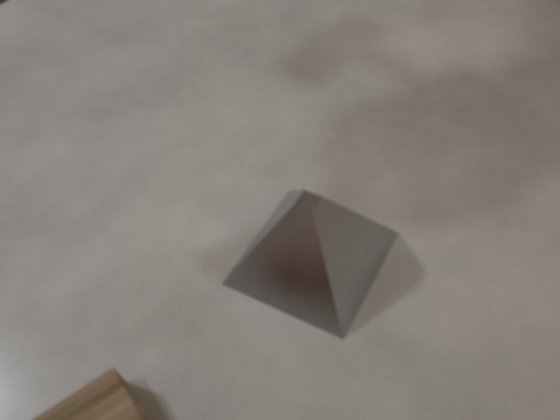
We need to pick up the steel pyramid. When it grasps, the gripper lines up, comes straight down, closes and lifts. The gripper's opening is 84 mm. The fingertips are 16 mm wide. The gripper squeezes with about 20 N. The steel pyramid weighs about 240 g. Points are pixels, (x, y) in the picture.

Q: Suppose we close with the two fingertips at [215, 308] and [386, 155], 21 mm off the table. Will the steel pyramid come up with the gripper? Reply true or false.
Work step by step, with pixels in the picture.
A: Way in: clear.
The fingers overlap it by 13 mm from their tips.
They meet a corner or a slope.
That's too steep for friction to hold.
Answer: false
